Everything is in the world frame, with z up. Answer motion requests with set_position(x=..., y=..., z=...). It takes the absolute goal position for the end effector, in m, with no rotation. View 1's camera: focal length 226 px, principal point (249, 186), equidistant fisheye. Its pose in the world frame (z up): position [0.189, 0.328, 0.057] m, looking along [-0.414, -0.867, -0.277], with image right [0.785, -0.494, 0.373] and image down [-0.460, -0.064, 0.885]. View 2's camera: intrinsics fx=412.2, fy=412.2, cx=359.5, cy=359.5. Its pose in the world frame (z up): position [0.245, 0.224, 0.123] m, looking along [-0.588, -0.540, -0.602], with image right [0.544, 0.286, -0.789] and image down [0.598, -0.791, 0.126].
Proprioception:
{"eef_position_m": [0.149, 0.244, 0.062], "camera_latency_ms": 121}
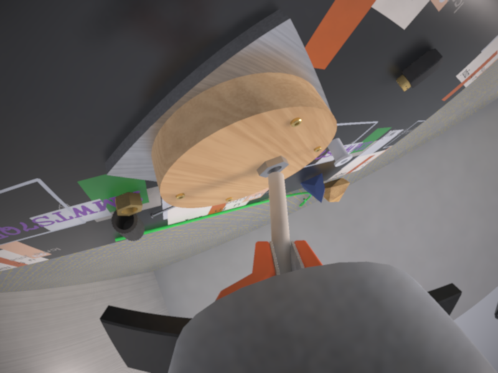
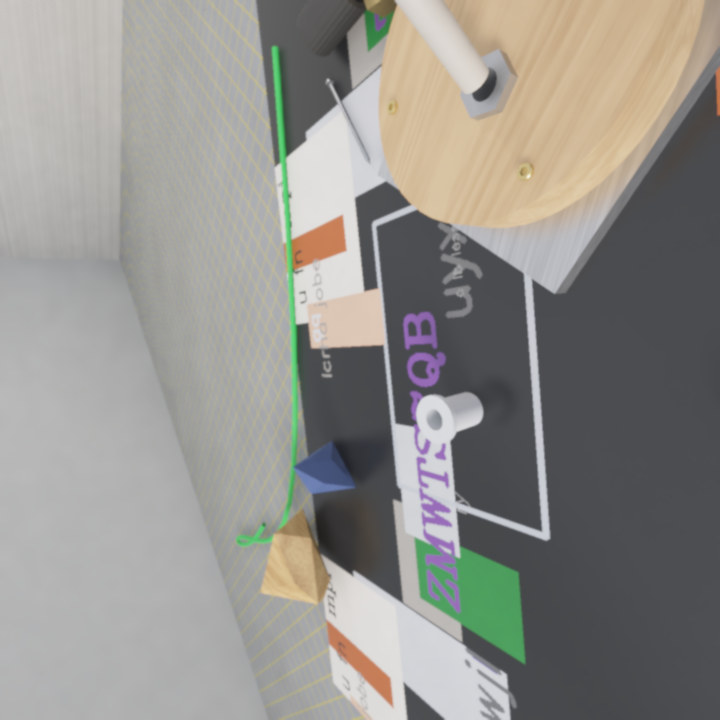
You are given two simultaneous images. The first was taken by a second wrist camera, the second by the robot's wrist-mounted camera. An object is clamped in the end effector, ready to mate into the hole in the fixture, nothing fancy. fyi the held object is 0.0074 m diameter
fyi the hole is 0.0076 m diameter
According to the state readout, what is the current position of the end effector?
[0.149, 0.244, 0.062]
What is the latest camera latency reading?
121 ms
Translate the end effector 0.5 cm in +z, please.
set_position(x=0.149, y=0.244, z=0.067)
